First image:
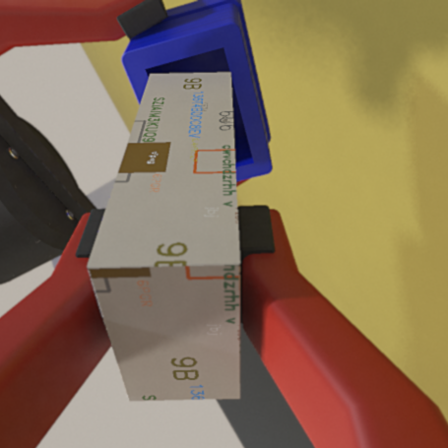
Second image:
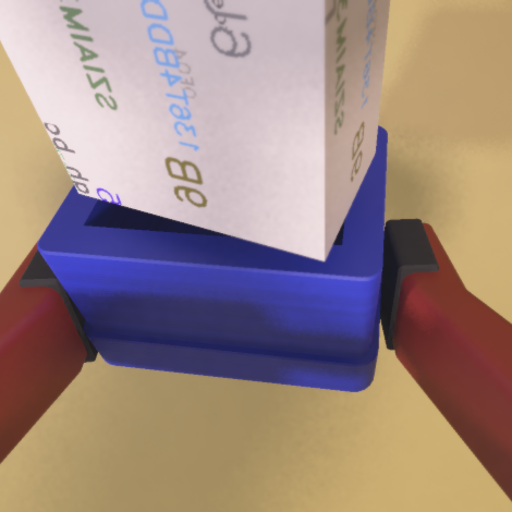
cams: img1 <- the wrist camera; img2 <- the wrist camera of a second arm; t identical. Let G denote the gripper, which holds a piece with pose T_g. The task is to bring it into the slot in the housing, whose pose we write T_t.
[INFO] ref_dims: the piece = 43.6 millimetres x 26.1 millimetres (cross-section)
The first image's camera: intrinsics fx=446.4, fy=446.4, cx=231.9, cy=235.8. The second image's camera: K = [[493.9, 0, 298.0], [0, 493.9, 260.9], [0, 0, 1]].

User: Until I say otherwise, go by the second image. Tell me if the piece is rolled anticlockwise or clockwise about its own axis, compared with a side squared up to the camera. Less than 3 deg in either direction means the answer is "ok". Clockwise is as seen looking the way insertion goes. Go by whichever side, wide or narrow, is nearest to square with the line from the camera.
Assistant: clockwise
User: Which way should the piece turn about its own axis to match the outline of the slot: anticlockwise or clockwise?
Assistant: anticlockwise
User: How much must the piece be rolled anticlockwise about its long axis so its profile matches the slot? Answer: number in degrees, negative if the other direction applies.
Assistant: +14
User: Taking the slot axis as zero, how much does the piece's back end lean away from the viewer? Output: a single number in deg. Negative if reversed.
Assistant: 0
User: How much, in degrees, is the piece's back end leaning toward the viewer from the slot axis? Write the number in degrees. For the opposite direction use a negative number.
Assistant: 0
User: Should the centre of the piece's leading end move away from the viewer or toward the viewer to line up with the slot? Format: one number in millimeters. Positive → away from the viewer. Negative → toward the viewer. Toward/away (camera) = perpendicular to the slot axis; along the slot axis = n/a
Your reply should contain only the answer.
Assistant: +4.3
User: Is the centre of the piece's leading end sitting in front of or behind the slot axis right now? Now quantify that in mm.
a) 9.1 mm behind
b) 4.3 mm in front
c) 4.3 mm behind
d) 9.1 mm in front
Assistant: b
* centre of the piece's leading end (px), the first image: (195, 134)
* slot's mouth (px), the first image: (203, 119)
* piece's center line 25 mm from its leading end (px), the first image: (191, 172)
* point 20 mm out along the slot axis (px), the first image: (201, 147)
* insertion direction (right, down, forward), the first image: [-0.02, -0.65, 0.76]
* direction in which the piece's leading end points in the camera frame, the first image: [-0.02, -0.65, 0.76]
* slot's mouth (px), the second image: (227, 181)
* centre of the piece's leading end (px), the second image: (230, 173)
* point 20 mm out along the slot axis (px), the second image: (207, 81)
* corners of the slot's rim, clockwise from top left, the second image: (137, 131), (353, 142), (342, 245), (83, 225)
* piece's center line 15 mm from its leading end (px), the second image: (215, 95)
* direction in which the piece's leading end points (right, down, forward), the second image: [0.04, 0.64, 0.77]
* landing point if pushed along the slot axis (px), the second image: (234, 195)
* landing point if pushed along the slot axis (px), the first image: (195, 127)
